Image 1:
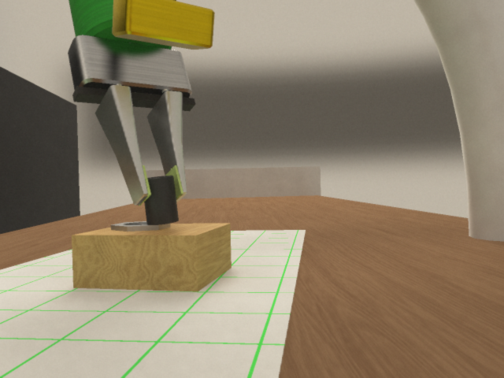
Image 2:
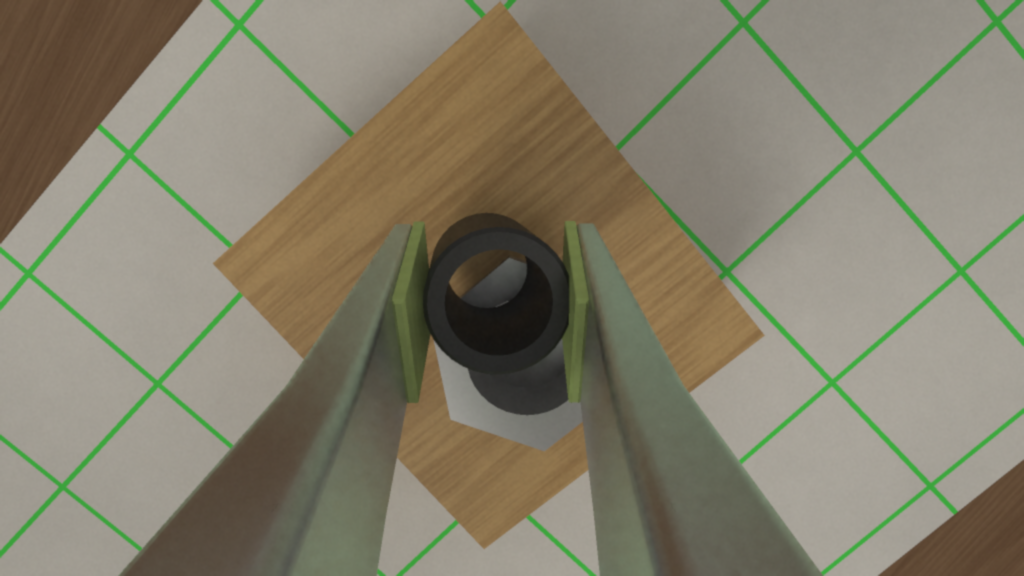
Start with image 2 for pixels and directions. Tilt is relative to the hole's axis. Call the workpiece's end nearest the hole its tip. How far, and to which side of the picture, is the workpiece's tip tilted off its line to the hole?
6° to the left

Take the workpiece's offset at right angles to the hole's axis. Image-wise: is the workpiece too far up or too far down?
Too far up

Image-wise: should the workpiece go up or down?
Down

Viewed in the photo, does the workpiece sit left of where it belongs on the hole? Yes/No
Yes
